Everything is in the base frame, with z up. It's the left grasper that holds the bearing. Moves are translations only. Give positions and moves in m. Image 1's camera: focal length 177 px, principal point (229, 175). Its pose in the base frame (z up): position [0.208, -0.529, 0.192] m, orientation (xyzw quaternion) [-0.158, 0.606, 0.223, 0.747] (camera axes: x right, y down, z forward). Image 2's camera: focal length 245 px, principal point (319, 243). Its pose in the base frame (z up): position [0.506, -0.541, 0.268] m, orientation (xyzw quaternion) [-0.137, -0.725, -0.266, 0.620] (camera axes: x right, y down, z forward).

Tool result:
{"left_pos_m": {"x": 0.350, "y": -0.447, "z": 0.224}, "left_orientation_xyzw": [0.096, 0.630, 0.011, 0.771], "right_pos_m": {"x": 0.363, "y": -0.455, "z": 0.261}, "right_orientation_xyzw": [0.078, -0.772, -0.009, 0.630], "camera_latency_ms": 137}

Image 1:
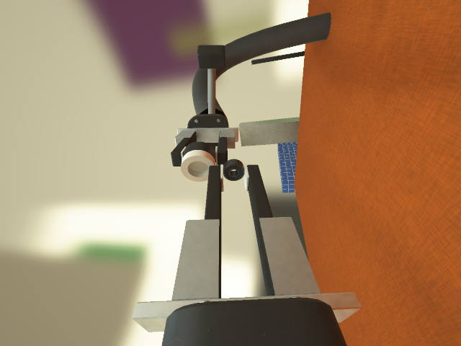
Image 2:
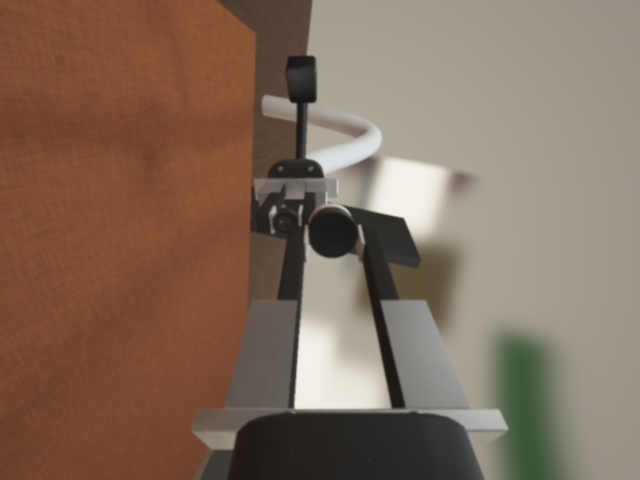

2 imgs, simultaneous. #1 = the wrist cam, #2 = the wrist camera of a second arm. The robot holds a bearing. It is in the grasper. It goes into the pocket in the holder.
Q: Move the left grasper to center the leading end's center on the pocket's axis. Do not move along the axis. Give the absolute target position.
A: {"x": 0.343, "y": -0.450, "z": 0.257}

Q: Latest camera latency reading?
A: 137 ms
